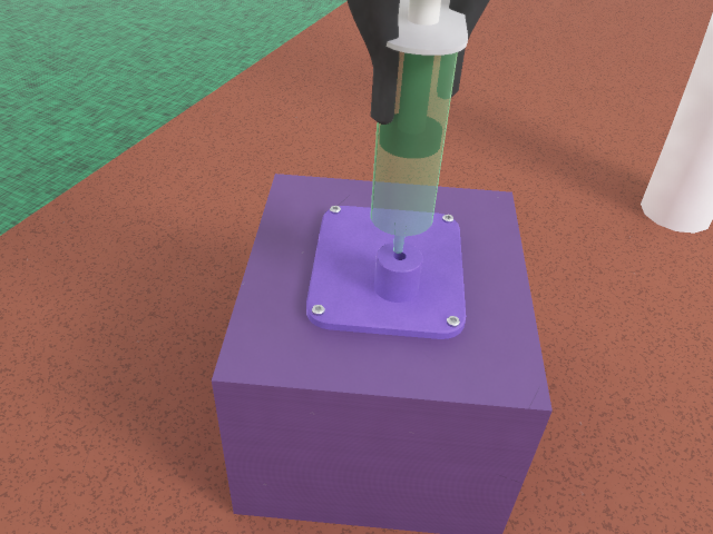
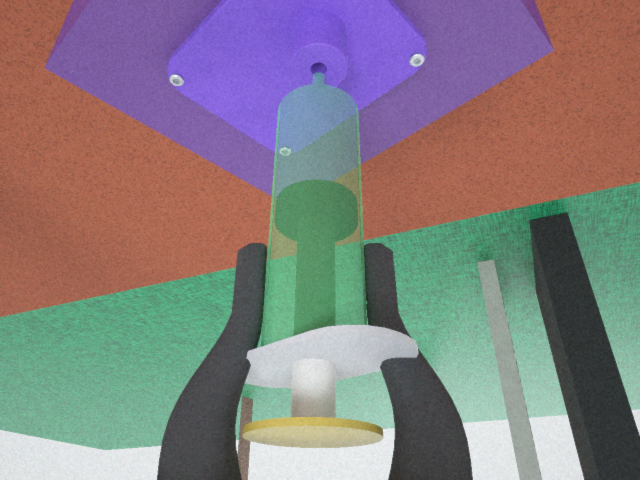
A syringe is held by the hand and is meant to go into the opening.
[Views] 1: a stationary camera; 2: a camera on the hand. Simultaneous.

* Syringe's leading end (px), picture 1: (397, 250)
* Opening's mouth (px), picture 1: (399, 256)
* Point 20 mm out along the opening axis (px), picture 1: (404, 215)
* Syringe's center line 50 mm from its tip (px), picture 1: (410, 138)
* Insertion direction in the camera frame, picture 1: [-0.04, 0.75, 0.66]
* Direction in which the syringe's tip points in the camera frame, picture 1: [-0.04, 0.76, 0.65]
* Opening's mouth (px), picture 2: (318, 69)
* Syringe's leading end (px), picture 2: (318, 76)
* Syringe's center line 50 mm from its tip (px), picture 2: (316, 209)
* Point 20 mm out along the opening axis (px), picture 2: (318, 115)
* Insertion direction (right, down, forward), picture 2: [0.00, -0.85, 0.52]
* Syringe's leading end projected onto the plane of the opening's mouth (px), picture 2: (318, 72)
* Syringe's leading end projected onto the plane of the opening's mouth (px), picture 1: (397, 254)
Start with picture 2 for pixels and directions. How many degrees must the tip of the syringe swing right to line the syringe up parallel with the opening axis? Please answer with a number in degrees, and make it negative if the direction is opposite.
-1
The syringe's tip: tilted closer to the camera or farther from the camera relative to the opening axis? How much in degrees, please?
Closer, 1°
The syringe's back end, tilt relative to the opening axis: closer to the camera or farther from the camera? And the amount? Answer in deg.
Farther, 1°
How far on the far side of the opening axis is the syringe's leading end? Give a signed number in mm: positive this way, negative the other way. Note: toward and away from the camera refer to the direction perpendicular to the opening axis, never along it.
1
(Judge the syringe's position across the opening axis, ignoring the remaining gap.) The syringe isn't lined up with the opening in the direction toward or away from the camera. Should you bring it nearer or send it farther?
Nearer
